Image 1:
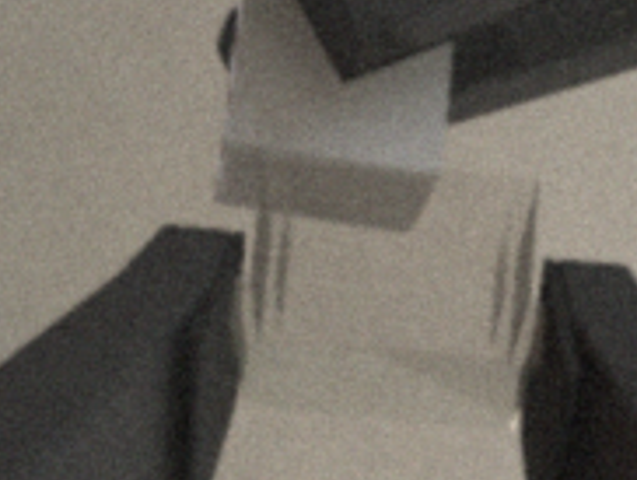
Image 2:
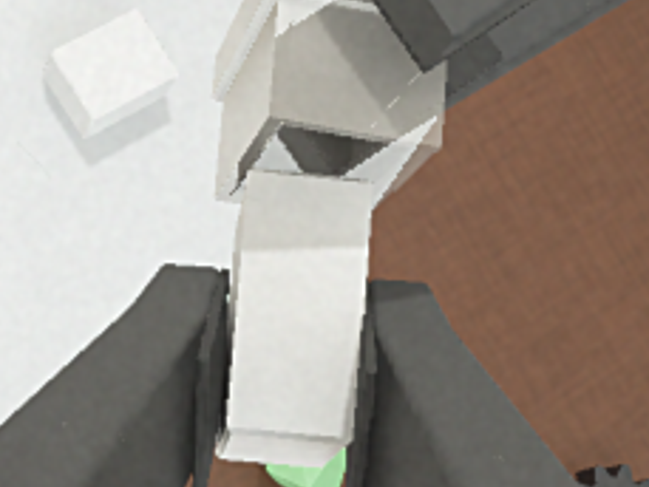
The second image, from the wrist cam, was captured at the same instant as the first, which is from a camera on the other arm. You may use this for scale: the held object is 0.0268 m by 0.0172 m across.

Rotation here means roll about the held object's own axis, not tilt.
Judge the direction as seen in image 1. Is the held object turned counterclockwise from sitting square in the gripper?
yes
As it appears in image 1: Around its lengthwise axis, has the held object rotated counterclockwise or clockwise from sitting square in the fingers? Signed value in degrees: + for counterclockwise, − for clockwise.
+5
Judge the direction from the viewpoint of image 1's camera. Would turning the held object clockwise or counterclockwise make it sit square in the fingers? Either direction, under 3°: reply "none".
clockwise
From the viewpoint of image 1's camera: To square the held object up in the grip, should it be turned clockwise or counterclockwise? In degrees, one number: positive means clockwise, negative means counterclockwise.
+5
